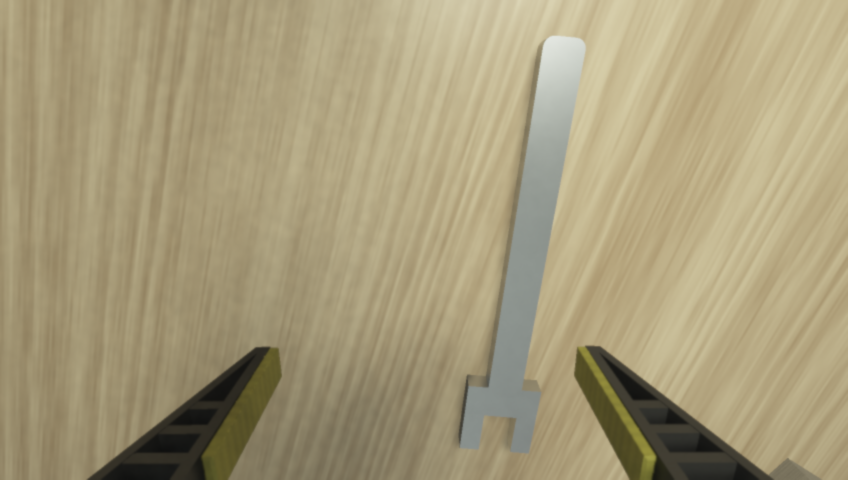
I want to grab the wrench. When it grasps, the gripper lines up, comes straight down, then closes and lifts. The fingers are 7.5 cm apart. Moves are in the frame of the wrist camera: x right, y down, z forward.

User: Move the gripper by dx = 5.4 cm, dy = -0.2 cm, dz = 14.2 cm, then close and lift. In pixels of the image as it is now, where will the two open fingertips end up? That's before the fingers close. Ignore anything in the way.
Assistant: [454, 289] and [584, 289]

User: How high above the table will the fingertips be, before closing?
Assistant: 0.6 cm

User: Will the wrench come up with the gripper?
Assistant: Yes

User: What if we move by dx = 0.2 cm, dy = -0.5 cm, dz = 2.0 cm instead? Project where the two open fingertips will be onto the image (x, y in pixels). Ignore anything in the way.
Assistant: [309, 327] and [558, 326]

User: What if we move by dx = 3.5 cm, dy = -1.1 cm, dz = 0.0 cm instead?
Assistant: [417, 318] and [712, 317]

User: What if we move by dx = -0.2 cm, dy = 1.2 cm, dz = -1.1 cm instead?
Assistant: [256, 428] and [583, 427]

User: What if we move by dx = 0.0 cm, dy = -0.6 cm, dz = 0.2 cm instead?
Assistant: [284, 335] and [571, 334]

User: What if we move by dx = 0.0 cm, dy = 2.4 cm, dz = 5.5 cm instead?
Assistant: [327, 385] and [525, 384]

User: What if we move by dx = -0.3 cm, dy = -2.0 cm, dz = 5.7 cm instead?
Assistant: [321, 267] and [515, 266]
